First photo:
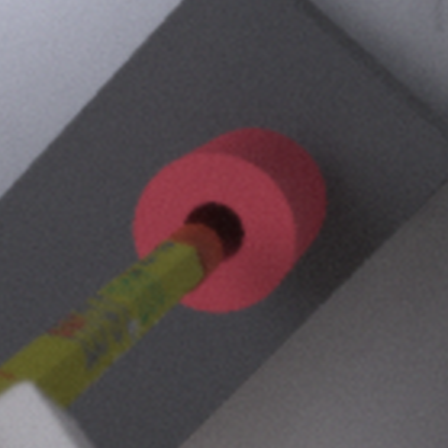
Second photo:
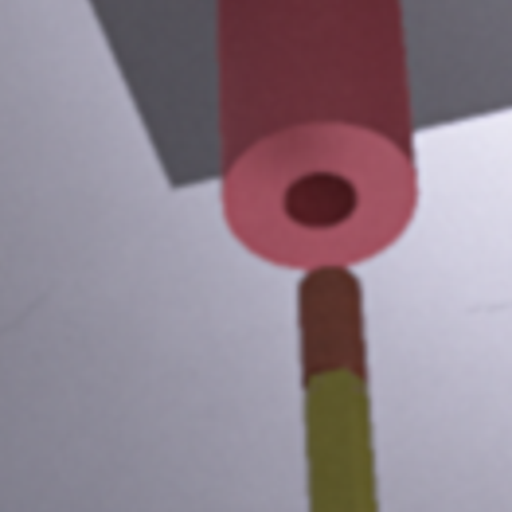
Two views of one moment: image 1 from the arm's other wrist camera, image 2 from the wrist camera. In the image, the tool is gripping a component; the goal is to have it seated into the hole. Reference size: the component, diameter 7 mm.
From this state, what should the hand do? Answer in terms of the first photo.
It's lined up and straight, so push it straight in.
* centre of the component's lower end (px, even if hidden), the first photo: (196, 249)
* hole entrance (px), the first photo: (213, 232)
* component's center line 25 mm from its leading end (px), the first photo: (158, 282)
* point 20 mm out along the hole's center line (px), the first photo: (186, 255)
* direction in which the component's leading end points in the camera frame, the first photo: [0.36, -0.01, 0.93]
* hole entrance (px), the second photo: (320, 200)
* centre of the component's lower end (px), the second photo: (328, 282)
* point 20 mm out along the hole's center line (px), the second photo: (329, 343)
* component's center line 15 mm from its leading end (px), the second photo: (335, 394)
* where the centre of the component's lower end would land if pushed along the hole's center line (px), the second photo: (323, 198)
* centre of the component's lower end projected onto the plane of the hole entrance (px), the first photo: (212, 236)
